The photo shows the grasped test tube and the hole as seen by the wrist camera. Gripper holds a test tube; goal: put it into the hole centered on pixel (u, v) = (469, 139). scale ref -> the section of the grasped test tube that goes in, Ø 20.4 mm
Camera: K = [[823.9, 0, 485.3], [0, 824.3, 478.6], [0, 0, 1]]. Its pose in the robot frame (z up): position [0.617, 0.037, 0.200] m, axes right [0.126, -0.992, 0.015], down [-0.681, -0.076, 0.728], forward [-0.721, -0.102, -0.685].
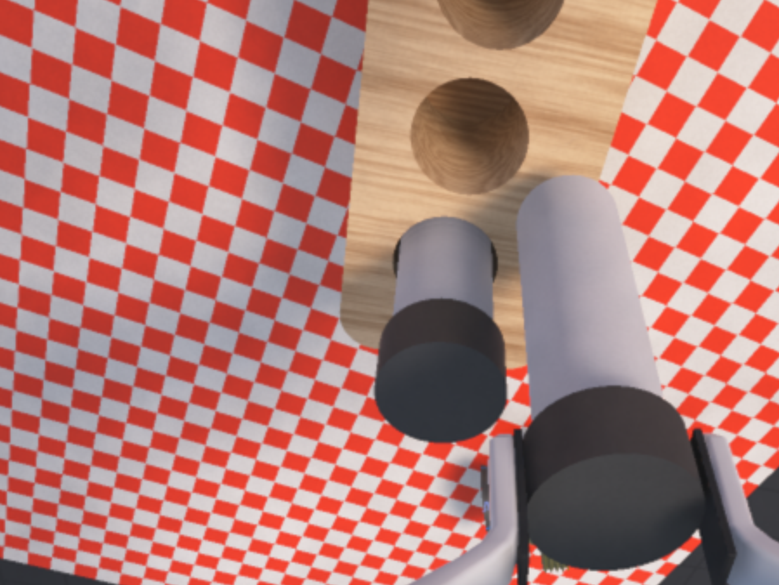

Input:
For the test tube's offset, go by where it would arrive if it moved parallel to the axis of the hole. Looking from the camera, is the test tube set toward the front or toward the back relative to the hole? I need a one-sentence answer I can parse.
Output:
It is set toward the back.
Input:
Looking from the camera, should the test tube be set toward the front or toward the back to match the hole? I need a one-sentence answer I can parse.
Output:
It should be set toward the front.
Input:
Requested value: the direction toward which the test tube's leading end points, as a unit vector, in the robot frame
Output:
[0.00, 0.00, -1.00]
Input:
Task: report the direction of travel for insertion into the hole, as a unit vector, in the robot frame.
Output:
[0.00, 0.00, -1.00]
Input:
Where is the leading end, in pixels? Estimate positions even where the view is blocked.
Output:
(566, 220)
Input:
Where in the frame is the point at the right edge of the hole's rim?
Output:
(529, 132)
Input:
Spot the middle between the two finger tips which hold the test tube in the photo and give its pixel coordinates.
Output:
(604, 448)
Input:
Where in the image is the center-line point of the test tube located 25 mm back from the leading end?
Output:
(578, 291)
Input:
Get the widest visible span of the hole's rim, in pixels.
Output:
119
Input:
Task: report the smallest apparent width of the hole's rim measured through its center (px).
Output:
116
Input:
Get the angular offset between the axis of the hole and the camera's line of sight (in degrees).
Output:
24
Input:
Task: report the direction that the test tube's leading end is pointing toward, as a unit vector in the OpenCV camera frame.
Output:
[-0.01, -0.73, 0.69]
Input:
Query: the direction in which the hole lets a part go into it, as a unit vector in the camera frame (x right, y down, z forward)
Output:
[-0.01, -0.73, 0.69]
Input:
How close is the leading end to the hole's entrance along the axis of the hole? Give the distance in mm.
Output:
7.2 mm
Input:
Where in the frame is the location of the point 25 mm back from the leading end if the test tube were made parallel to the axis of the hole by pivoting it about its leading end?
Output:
(578, 291)
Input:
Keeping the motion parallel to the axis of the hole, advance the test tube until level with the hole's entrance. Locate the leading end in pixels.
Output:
(563, 203)
